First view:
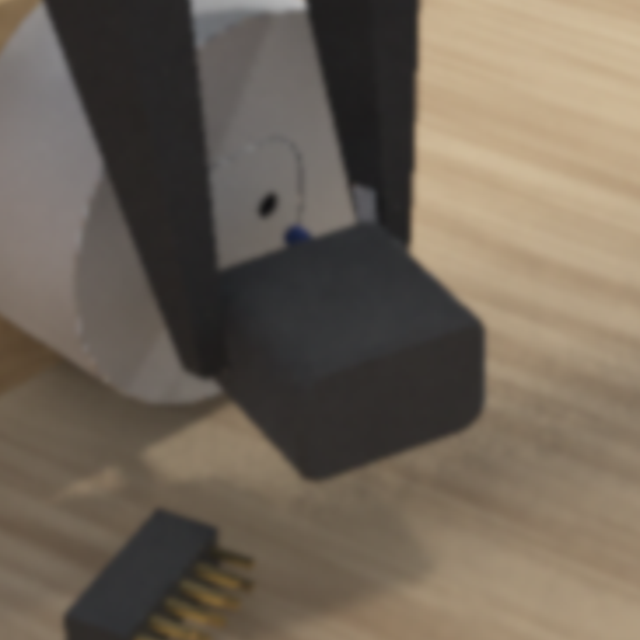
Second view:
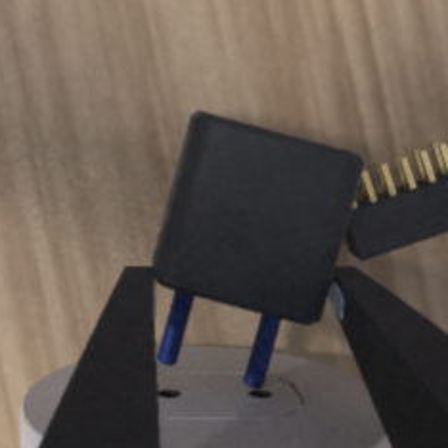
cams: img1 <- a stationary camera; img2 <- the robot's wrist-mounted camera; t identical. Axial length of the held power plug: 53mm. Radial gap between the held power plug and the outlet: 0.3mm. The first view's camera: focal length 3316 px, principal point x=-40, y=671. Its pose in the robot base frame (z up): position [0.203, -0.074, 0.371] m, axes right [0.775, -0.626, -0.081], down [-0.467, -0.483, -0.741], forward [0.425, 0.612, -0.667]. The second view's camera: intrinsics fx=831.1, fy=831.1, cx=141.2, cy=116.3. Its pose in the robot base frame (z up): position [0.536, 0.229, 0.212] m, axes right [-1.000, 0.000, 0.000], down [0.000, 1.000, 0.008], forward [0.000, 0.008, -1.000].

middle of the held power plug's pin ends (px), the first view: x=244, y=249
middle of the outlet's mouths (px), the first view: x=228, y=227
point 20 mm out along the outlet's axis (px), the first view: x=307, y=274
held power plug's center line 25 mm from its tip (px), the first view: x=312, y=319
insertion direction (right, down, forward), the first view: [-0.63, -0.48, 0.61]
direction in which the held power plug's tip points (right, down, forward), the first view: [-0.40, -0.57, 0.72]
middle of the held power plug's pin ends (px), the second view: x=209, y=373
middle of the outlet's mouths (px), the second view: x=214, y=393
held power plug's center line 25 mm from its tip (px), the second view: x=240, y=260
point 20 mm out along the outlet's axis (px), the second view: x=214, y=297
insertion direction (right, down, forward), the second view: [0.00, 1.00, 0.01]
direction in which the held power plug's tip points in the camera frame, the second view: [-0.26, 0.97, 0.04]
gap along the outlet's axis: 3.0 mm
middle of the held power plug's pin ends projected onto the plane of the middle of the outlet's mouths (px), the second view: x=209, y=388
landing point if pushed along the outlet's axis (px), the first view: x=232, y=242
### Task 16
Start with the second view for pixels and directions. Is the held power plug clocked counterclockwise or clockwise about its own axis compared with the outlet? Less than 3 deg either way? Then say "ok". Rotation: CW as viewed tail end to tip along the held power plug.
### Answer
ok
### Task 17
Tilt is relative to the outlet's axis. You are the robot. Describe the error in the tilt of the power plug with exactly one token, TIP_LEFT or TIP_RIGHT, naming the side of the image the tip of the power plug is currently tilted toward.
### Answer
TIP_LEFT
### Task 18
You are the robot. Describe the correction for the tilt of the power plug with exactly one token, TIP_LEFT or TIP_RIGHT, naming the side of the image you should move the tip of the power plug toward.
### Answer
TIP_RIGHT
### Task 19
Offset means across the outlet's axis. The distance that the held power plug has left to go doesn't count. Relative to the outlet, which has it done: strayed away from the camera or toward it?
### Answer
away
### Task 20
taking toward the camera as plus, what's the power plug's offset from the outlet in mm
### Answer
-3.5 mm
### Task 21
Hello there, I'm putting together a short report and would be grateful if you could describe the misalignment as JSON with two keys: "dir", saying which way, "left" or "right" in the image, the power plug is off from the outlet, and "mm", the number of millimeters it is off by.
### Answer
{"dir": "left", "mm": 1.1}
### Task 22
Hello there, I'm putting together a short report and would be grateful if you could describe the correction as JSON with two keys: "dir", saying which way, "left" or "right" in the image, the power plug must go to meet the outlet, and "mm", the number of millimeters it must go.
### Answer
{"dir": "right", "mm": 1.1}
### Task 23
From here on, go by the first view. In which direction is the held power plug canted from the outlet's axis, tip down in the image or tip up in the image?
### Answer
up
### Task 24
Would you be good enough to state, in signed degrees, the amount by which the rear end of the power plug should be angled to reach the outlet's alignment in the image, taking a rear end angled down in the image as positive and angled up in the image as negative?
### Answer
-10°
